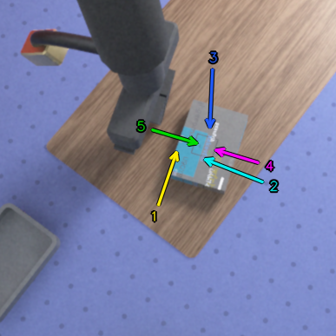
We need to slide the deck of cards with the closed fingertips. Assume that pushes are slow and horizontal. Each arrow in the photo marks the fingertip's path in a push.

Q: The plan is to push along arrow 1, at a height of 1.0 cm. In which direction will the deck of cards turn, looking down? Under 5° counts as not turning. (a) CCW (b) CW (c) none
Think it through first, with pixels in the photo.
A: The push goes from [158, 204] to [176, 152].
In the photo, it goes mostly up.
The center of mass is at [208, 146].
The push's line passes left of the center of mass.
Pushing up, left of the center of mass, turns it clockwise.
Answer: b
